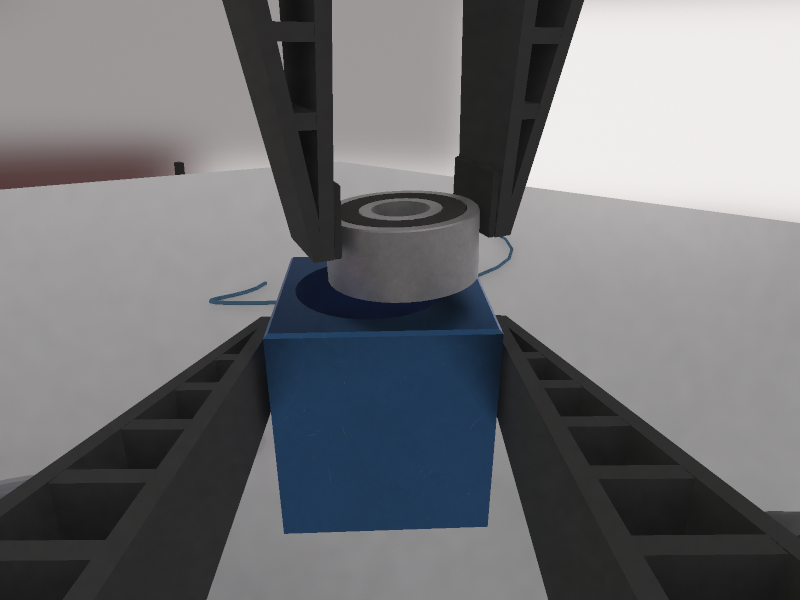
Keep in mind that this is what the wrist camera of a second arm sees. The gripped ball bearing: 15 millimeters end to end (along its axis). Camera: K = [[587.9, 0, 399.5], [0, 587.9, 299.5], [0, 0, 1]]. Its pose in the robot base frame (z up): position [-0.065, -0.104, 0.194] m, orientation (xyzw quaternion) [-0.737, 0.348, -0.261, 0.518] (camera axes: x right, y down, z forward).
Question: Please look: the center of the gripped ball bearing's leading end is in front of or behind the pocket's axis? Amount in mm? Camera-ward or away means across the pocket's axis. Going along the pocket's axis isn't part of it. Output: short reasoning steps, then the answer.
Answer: Leading end at (403, 272), pocket at (370, 286)
Gap along the axis ≈ 3.9 mm
Pushed straight in, it lands at (403, 287)
Its miss has a component of 1.5 px toward the viewer
Scale that way ≈ 1.67 px/mm
Offset = 1.5 / 1.67 = 0.9 mm
So: In front, 0.9 mm
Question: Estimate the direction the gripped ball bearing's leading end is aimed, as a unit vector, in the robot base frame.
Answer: [0.10, 0.00, -1.00]
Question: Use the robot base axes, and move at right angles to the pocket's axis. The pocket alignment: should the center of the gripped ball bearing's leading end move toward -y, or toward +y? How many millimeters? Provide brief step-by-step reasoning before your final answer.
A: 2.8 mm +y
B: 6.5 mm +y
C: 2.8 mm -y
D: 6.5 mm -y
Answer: Move to the right ≈ -7.7 mm, along [0.64, -0.77, 0.03]
Move away from the viewer ≈ 0.9 mm, along [0.76, 0.64, 0.09]
y: -7.7 × -0.77 + 0.9 × 0.64 = 6.5 mm
So: B
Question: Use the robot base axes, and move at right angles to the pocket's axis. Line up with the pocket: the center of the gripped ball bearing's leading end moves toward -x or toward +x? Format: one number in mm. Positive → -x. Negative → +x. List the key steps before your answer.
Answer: Move to the right ≈ -7.7 mm, along [0.64, -0.77, 0.03]
Move away from the viewer ≈ 0.9 mm, along [0.76, 0.64, 0.09]
x: -7.7 × 0.64 + 0.9 × 0.76 = -4.2 mm
So: +4.2
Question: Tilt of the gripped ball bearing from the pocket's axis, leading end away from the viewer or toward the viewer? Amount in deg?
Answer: Toward, 1°
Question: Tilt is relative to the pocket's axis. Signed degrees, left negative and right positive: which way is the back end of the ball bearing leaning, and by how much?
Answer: -2°
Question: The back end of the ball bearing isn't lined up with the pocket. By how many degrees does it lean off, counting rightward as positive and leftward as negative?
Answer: -2°
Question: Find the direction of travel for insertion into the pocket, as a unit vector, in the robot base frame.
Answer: [0.09, 0.04, -1.00]
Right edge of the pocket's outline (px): (444, 285)
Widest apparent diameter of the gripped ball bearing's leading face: 150 px
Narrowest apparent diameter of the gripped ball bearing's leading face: 54 px
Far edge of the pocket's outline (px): (372, 260)
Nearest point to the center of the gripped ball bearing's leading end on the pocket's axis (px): (370, 271)
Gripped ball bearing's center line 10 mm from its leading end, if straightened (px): (403, 231)
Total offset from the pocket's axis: 7.7 mm
